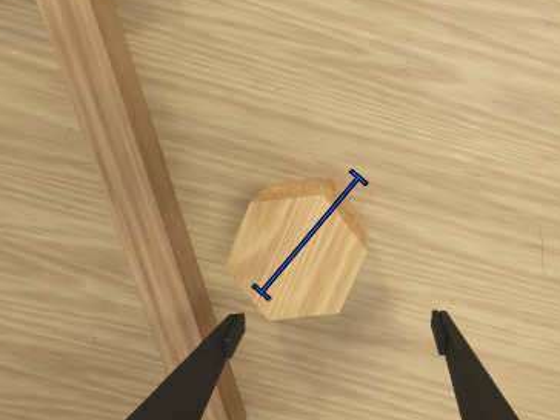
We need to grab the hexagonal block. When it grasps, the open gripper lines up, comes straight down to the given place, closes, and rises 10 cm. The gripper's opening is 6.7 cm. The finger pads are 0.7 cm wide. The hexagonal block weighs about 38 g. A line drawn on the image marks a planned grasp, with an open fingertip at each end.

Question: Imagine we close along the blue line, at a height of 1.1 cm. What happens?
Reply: It's held firmly, and lifts cleanly.
